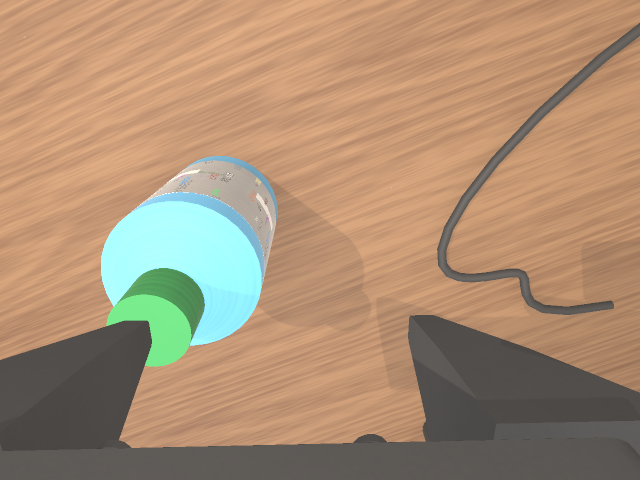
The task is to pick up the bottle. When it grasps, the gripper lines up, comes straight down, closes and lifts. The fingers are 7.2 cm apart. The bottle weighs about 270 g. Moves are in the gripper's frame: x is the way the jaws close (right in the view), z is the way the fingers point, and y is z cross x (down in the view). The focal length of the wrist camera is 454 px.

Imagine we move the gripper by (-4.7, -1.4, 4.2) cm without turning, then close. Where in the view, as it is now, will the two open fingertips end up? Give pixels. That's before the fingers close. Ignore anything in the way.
(49, 236) and (254, 232)

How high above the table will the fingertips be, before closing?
11.9 cm

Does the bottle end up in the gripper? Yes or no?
No

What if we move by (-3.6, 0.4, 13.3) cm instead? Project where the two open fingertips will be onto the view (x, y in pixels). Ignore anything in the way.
(165, 206) and (294, 204)

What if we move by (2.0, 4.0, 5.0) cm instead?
(253, 347) and (427, 344)

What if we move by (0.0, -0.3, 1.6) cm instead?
(166, 294) and (398, 290)

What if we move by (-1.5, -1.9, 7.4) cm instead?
(166, 196) and (340, 193)
